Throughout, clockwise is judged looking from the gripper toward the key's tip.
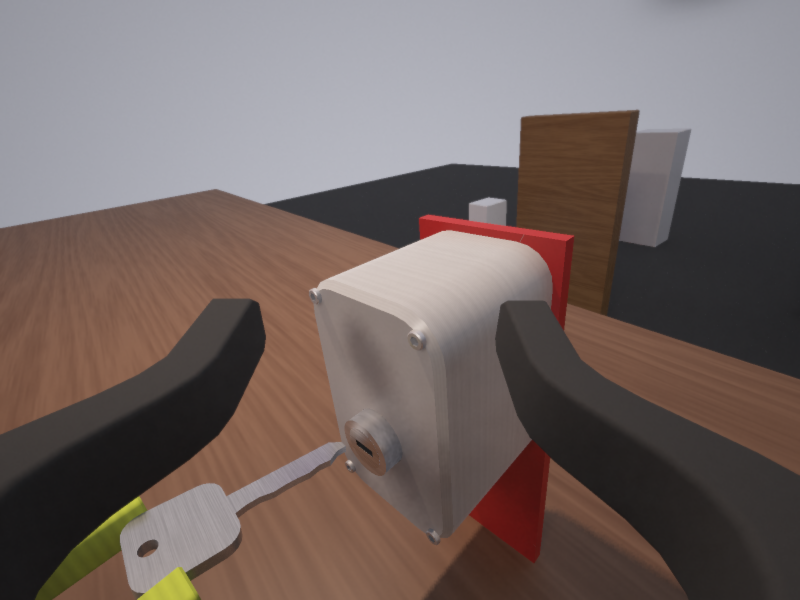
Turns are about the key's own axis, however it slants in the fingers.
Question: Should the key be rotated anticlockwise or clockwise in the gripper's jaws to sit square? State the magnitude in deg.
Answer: anticlockwise, 1 degree
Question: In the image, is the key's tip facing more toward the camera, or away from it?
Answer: away
